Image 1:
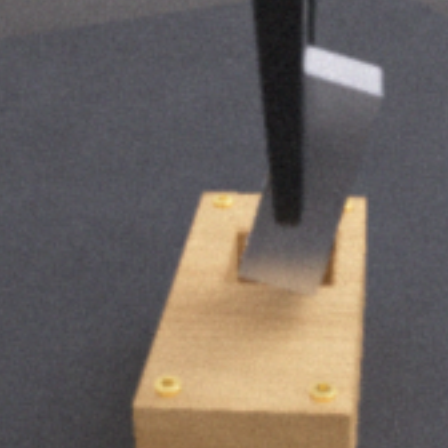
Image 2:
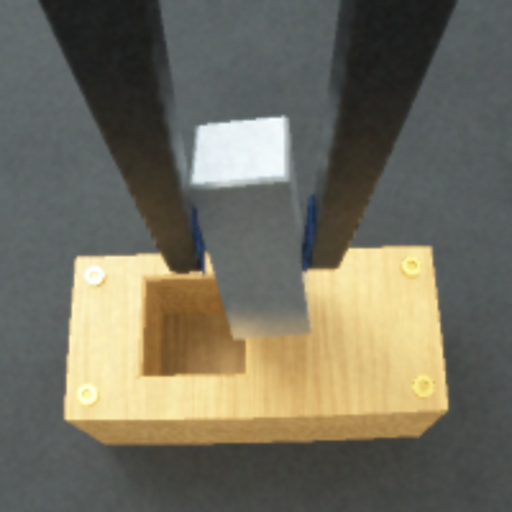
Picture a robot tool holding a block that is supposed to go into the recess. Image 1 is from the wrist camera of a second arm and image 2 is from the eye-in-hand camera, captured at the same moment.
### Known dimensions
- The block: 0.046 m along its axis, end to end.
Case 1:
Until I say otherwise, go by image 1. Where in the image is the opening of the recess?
(281, 255)
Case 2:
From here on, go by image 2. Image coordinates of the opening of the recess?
(193, 324)
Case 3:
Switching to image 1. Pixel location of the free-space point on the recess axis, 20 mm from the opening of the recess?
(280, 175)
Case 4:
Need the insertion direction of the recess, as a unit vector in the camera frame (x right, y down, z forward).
[-0.03, 0.88, 0.48]
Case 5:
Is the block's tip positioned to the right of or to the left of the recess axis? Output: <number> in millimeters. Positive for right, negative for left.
-0.6
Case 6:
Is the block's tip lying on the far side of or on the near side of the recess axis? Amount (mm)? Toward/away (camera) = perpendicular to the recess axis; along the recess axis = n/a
Near side, 18.3 mm
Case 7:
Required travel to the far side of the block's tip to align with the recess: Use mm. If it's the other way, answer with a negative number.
18.3
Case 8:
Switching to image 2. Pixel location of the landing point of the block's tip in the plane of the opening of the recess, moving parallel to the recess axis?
(272, 317)
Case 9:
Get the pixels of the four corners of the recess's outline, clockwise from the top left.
(145, 278), (244, 275), (245, 373), (141, 375)
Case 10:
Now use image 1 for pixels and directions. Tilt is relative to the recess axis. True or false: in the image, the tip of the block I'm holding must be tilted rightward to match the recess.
True
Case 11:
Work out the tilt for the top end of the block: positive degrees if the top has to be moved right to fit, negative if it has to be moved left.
-16°
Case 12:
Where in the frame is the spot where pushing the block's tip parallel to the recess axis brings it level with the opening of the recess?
(279, 299)
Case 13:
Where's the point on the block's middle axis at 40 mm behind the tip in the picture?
(334, 95)
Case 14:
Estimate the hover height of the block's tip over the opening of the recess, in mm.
6.7 mm
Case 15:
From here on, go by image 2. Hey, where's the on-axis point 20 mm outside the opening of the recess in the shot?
(180, 292)
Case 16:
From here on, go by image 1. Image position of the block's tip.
(279, 271)
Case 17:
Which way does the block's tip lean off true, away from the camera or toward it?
Toward
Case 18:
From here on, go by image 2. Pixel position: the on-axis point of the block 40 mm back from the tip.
(244, 174)
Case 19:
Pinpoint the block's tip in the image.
(272, 307)
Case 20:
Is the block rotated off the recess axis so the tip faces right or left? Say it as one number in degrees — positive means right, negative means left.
2
